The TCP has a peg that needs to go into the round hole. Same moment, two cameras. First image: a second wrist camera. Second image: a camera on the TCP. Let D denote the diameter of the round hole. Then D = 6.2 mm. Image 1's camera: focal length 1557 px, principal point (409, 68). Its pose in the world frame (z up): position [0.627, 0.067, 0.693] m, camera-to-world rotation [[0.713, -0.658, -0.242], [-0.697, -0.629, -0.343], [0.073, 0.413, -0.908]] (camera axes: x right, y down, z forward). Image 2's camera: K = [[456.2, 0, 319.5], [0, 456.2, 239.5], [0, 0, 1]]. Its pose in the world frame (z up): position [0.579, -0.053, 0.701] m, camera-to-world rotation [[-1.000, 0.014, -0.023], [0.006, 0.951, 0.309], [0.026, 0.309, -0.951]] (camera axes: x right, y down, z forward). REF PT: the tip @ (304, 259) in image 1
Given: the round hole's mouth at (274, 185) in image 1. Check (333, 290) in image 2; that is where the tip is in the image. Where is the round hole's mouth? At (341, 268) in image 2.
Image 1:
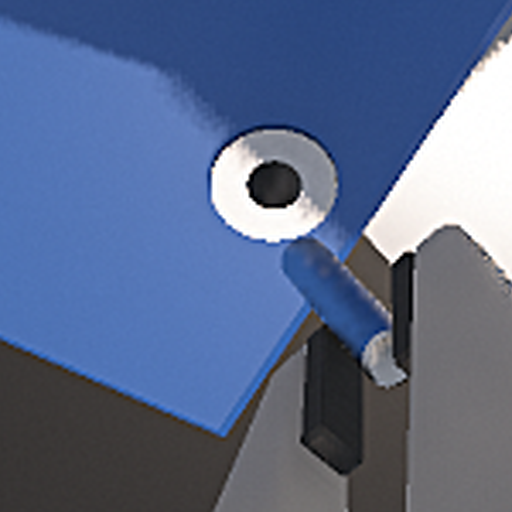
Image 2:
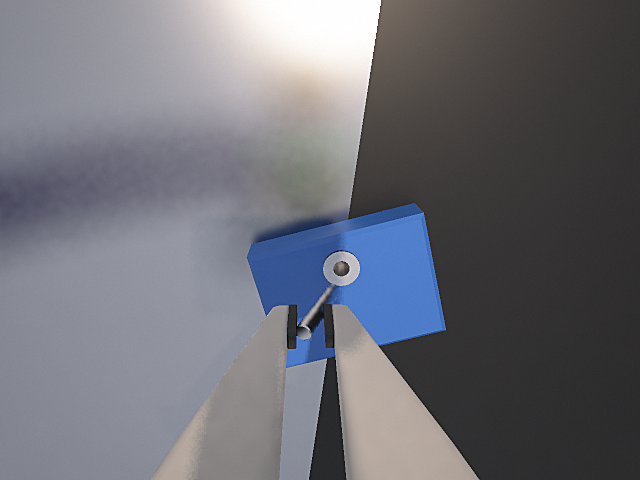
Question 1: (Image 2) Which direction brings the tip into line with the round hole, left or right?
Right

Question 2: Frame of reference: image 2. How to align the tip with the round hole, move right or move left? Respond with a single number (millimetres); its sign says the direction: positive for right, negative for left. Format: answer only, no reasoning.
4.0

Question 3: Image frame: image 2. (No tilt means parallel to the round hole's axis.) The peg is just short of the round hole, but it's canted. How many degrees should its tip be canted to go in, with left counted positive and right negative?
+20°

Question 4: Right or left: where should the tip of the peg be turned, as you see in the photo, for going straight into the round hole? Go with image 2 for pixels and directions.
left
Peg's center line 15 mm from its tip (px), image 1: (345, 305)
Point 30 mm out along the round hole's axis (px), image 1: (272, 341)
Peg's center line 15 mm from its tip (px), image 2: (319, 310)
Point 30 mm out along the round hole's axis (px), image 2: (348, 304)
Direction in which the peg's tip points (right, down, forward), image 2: [0.32, -0.31, 0.90]
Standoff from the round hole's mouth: 20.0 mm
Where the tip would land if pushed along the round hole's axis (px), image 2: (330, 268)
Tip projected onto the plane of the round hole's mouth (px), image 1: (302, 164)

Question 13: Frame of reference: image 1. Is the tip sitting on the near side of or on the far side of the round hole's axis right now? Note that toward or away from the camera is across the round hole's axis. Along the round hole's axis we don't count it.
Near side

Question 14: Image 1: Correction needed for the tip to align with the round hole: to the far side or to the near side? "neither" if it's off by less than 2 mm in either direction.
Far side
